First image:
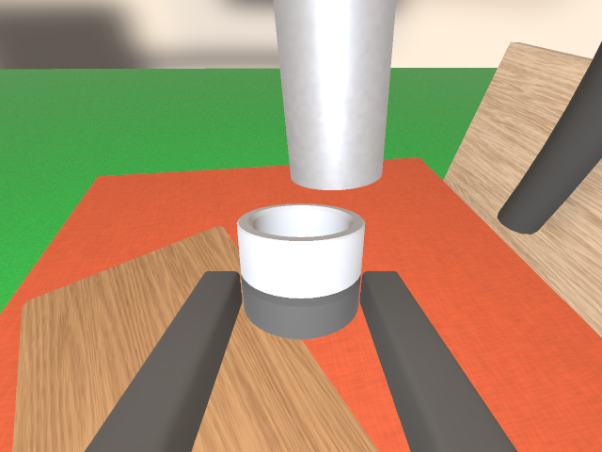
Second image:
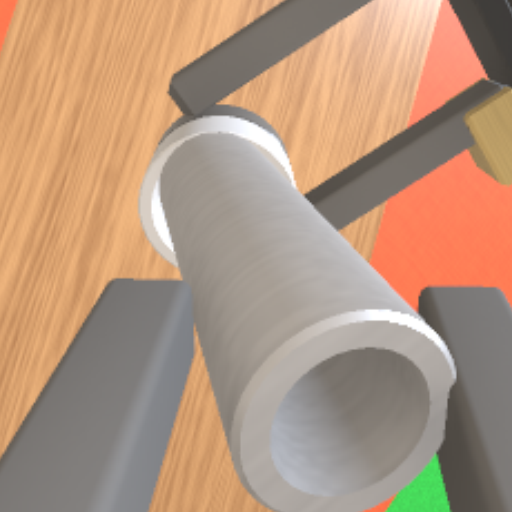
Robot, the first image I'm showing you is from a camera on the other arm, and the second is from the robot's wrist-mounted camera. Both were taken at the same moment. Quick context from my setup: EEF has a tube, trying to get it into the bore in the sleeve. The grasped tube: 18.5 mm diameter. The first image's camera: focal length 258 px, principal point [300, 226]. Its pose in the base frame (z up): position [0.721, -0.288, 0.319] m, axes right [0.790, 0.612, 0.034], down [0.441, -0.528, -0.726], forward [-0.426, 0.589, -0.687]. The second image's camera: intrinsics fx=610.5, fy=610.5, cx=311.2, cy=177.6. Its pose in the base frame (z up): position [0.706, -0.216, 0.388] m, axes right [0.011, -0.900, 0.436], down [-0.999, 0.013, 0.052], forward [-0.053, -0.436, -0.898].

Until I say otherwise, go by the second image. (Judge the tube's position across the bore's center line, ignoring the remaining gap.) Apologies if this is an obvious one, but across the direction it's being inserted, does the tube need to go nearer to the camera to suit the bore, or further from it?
further
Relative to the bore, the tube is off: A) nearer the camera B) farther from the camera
A
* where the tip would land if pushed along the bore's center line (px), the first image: [333, 224]
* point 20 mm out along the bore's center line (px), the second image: [215, 256]
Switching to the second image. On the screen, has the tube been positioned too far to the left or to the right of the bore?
It has been positioned too far to the left.
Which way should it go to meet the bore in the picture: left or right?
Right
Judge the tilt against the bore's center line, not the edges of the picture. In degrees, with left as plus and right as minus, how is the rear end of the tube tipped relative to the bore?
-11°
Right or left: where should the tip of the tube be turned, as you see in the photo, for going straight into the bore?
right
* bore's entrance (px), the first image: [301, 218]
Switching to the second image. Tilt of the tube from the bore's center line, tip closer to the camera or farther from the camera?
farther
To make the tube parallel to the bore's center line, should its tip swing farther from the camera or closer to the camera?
closer
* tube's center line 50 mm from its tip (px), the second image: [309, 347]
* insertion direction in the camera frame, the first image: [0.00, 0.95, 0.32]
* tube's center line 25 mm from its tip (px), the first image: [333, 20]
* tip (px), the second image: [216, 186]
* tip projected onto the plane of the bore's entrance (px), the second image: [218, 165]
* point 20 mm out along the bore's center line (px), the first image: [301, 128]
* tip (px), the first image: [335, 173]
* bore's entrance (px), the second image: [219, 208]
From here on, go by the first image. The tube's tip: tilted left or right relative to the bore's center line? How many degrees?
right, 4°
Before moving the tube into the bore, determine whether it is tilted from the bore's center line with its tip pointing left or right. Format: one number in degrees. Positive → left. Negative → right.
-4
